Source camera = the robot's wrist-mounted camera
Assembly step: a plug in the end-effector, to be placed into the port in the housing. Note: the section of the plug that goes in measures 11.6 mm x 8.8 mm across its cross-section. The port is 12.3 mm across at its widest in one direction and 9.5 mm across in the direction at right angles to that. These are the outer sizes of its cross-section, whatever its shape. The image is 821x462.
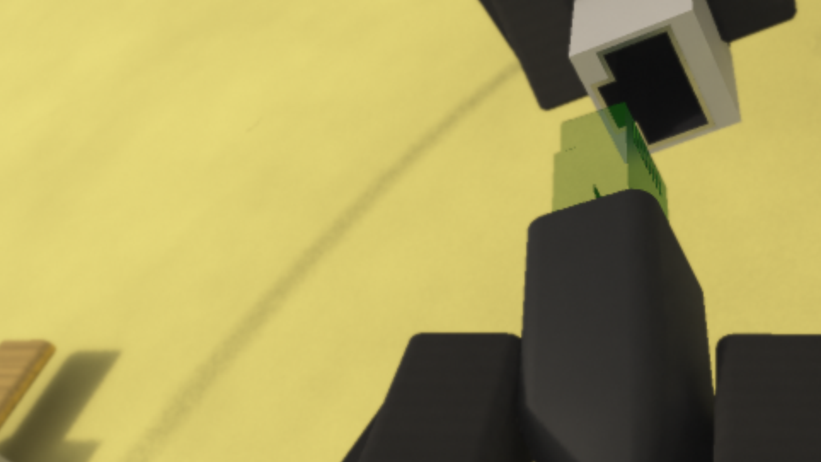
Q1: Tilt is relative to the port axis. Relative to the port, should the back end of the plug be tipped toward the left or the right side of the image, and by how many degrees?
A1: Toward the left side, 1.8 degrees
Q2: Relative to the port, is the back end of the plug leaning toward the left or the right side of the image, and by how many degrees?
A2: Toward the right side, 1.8 degrees
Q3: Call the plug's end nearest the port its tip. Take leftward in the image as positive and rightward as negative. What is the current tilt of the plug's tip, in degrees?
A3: 1.8°
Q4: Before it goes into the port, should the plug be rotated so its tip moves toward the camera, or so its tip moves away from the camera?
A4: It should be rotated so its tip moves away from the camera.
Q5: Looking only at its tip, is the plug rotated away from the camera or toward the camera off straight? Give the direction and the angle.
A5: Toward the camera, 6.3°
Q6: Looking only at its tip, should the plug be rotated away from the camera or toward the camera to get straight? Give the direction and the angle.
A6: Away from the camera, 6.3°
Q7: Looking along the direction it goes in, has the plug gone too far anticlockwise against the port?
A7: No
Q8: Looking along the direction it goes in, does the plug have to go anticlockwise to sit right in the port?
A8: Yes
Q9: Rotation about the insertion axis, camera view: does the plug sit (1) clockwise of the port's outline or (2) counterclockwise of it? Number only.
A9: 1
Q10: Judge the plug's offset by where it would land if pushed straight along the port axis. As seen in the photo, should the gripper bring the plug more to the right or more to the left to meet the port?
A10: It should bring it more to the right.
